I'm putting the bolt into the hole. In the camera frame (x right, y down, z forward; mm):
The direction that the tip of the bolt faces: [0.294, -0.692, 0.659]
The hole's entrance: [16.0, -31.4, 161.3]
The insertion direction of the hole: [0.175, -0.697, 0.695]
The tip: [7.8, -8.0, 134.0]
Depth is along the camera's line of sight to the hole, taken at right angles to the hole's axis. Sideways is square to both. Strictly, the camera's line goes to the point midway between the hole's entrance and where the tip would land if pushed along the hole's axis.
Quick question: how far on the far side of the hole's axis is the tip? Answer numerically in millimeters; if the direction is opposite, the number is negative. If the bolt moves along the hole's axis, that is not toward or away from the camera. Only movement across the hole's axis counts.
-2.7

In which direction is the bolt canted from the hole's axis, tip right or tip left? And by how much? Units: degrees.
7° right

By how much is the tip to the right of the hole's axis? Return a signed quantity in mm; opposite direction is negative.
-2.1

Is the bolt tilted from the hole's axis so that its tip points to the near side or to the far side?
Near side
